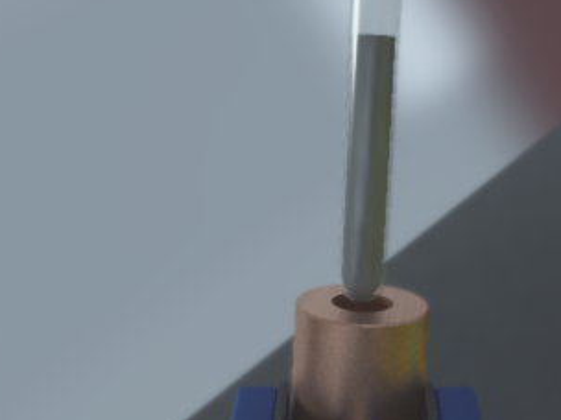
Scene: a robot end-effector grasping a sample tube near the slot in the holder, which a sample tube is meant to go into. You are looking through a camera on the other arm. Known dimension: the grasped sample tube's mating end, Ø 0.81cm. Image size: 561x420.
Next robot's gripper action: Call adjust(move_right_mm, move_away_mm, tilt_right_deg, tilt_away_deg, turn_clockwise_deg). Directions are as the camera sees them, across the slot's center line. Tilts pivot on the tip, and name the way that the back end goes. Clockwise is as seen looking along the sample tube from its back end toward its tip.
adjust(0.3, 0.0, 0, -1, 0)

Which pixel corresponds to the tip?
x=360, y=301

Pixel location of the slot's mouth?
x=362, y=302

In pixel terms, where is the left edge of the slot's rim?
x=331, y=300

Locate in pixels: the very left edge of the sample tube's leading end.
x=349, y=300

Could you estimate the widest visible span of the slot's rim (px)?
63 px

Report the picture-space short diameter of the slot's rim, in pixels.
19 px

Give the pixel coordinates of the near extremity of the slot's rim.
x=362, y=312

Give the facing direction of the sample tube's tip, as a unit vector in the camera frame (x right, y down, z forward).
[-0.05, 0.99, 0.14]

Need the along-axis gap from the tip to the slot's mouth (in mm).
0.2 mm
